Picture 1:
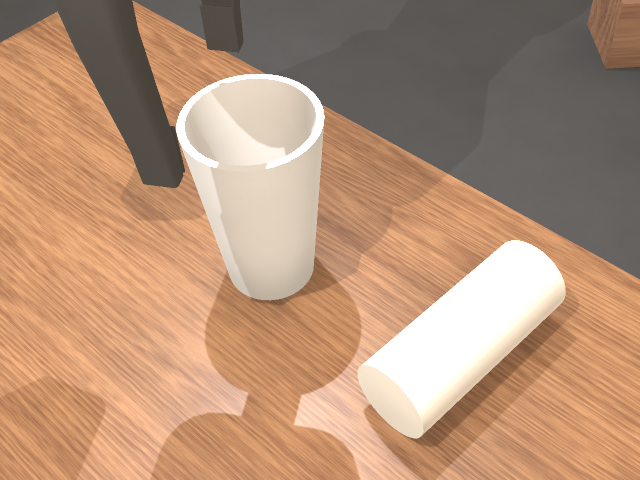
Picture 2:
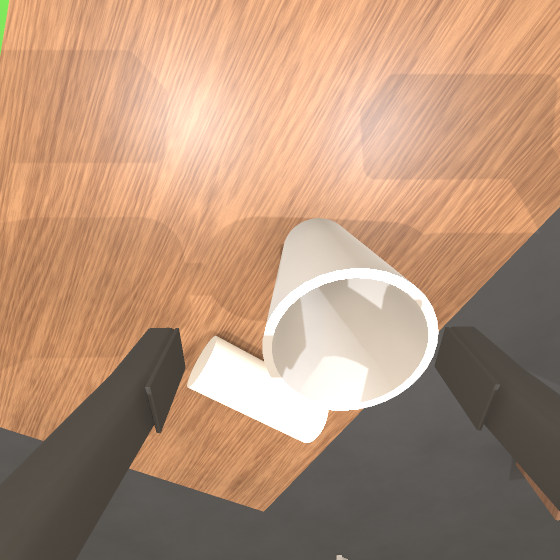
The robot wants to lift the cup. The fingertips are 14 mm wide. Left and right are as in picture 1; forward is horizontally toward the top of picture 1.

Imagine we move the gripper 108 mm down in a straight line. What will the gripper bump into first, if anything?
The cup
